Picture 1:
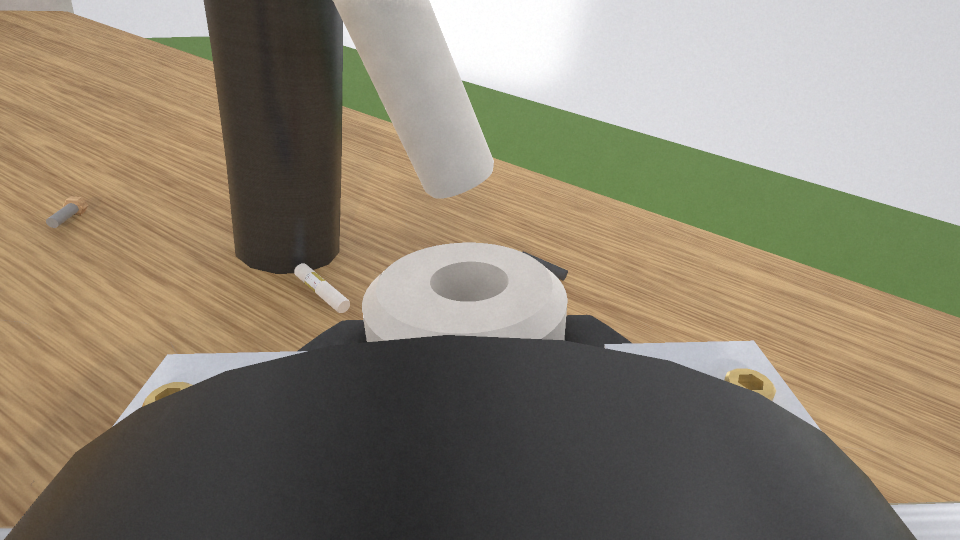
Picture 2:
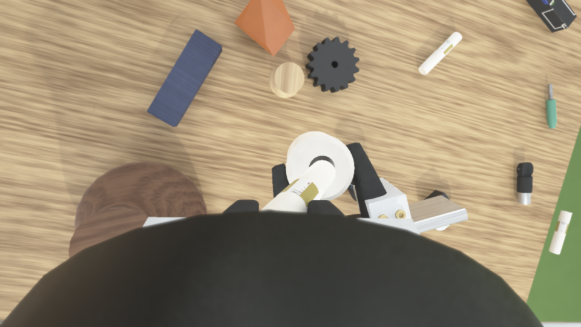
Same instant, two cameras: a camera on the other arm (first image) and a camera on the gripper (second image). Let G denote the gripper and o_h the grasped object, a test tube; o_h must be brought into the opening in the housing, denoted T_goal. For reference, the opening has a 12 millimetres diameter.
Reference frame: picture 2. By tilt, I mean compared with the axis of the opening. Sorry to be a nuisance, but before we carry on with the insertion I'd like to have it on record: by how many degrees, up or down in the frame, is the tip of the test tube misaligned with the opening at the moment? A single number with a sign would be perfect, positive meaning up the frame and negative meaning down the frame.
+6°
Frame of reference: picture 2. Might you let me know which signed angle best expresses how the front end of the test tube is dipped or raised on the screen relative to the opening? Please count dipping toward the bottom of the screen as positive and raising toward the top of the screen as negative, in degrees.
-6°
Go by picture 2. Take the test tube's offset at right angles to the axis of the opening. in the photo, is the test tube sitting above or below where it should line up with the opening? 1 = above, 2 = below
1
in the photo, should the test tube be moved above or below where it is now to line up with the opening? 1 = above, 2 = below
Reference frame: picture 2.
2
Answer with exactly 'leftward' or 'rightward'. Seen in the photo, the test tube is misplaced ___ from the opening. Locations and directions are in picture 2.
leftward
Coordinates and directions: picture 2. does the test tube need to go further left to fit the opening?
no
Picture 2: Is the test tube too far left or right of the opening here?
left
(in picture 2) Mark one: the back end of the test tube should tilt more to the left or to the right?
right
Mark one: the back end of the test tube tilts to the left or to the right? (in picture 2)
left
